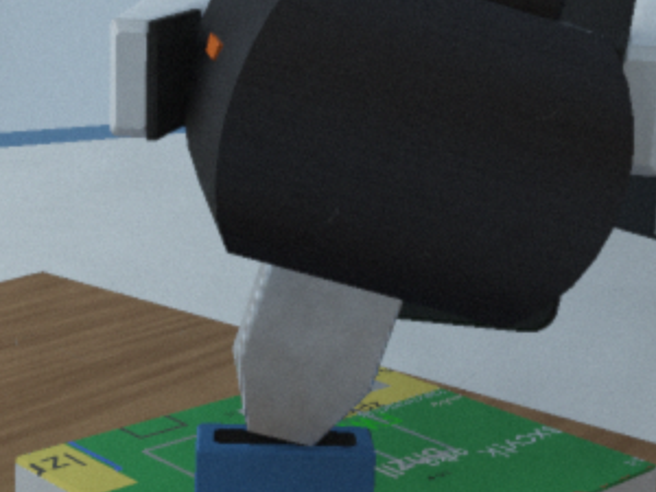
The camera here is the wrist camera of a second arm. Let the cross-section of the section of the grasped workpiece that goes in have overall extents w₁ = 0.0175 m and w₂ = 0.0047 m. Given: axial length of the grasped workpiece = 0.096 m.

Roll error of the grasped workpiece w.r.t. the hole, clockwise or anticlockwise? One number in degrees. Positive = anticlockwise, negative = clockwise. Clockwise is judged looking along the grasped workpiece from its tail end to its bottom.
6.9

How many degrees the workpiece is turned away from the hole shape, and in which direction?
6.9° counterclockwise

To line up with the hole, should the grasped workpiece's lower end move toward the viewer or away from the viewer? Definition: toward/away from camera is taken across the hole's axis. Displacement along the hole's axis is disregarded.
away

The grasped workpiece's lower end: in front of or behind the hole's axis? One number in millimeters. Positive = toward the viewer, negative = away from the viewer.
2.7

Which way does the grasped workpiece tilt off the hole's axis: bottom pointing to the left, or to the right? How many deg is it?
15.9° left

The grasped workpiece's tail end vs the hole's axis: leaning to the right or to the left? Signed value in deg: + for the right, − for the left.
15.9

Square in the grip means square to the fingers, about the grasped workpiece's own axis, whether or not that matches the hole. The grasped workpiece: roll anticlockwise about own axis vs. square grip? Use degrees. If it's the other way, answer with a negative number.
23.2

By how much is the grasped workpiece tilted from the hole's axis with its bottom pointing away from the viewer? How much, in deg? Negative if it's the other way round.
-1.1
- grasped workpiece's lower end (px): (279, 435)
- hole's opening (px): (284, 437)
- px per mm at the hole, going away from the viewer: 2.9
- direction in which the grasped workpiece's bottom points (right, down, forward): [-0.30, 0.93, 0.23]
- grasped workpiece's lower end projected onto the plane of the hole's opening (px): (279, 445)
